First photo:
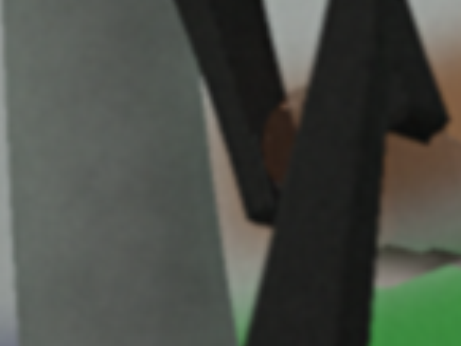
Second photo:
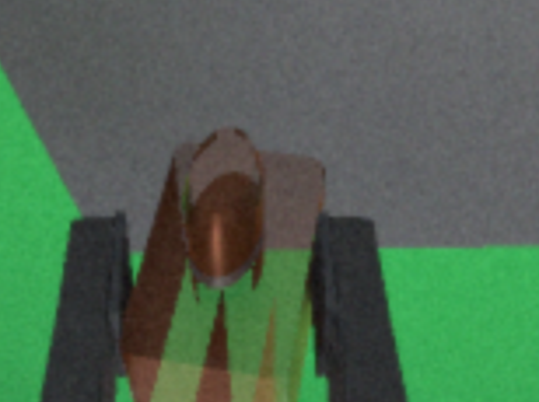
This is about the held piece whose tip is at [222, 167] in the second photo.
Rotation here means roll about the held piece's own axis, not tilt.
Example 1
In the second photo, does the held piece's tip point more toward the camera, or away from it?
toward
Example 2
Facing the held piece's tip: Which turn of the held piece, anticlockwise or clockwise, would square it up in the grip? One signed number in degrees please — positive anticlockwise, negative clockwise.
11.9
